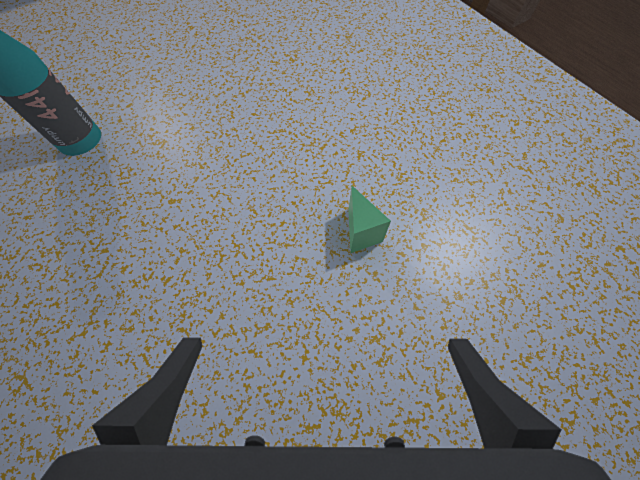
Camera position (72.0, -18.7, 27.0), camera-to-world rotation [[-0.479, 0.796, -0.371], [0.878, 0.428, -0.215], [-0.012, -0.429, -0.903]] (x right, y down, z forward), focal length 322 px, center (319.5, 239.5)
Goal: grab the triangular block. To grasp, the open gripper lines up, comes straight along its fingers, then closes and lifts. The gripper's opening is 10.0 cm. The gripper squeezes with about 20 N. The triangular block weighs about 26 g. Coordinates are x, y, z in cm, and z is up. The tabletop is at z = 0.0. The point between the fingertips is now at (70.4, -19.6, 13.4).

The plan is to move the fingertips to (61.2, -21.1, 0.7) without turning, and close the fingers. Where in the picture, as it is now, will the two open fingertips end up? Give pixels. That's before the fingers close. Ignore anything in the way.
(302, 258) and (416, 259)

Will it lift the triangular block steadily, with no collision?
No.

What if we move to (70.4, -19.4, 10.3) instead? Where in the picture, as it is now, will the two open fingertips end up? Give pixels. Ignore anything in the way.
(226, 352) and (430, 353)

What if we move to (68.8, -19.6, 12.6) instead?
(229, 313) and (453, 314)

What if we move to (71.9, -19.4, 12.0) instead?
(195, 382) and (430, 384)

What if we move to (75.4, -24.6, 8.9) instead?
(93, 395) and (289, 397)
